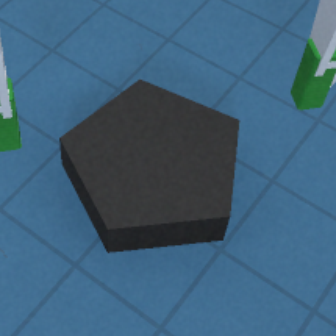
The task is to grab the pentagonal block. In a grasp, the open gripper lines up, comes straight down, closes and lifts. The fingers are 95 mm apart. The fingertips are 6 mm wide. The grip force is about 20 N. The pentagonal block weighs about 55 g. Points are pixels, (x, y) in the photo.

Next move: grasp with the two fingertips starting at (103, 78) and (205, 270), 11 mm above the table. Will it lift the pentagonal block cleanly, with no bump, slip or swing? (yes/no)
yes
